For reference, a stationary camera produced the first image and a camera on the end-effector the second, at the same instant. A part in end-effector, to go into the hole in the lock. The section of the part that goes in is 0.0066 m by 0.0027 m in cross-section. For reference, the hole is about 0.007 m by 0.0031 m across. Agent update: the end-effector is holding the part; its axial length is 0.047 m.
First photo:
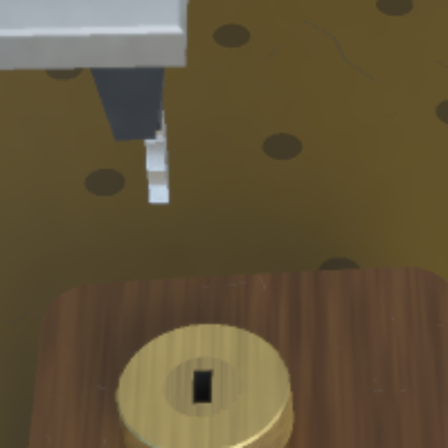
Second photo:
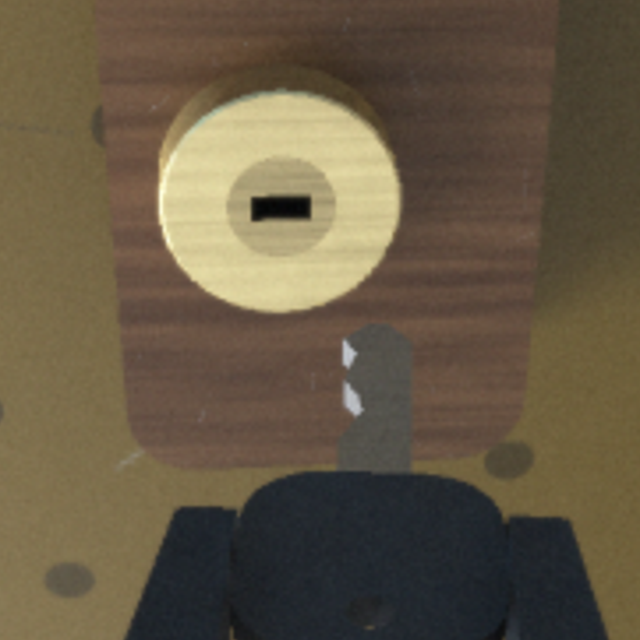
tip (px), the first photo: (160,198)
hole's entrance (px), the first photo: (202,386)
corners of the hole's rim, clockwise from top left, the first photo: (193,370), (212,369), (211,403), (192,403)
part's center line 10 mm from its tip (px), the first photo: (156,155)
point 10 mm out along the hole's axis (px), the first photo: (195,343)
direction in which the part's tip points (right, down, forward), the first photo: [0.07, 0.71, 0.70]
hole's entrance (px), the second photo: (281,207)
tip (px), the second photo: (377,335)
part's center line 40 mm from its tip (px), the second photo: (369,608)
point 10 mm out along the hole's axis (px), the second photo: (287,248)
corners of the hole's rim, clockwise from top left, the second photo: (250,196), (311,194), (311,218), (251,220)
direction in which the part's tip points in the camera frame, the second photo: [0.03, -0.67, 0.74]
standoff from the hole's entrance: 34.7 mm
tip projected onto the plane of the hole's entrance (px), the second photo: (345,181)
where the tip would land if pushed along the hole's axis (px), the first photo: (185,353)
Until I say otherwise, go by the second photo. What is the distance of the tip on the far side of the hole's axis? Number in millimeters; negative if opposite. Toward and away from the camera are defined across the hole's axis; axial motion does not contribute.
-1.8
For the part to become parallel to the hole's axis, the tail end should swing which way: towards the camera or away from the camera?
towards
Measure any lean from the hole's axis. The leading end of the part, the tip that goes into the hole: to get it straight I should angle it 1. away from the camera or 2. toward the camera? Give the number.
1
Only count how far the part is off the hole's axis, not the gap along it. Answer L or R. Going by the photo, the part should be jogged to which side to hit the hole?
L
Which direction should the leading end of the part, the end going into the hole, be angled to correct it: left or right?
left
